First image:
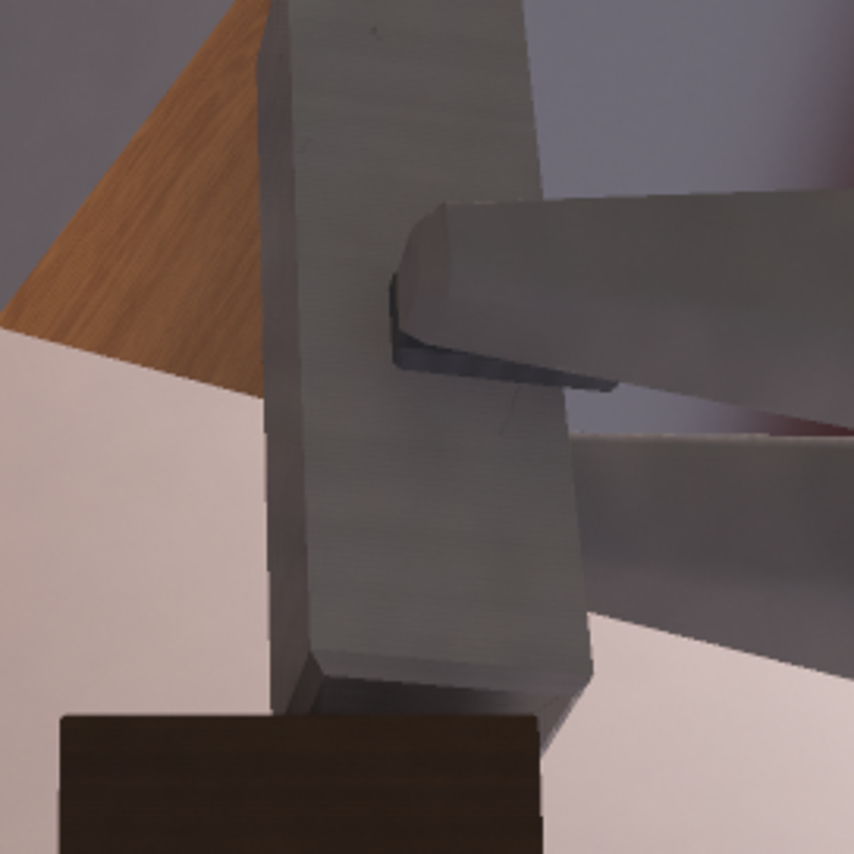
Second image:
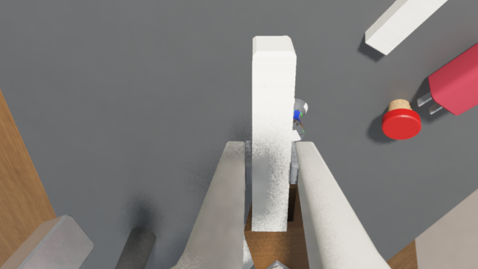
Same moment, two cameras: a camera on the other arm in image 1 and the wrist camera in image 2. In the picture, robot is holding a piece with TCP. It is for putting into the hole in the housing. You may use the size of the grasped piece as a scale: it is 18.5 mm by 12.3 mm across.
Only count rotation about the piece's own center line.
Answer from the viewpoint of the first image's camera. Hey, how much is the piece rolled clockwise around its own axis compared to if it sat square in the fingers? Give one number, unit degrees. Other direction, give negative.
0

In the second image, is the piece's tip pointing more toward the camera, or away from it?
Away
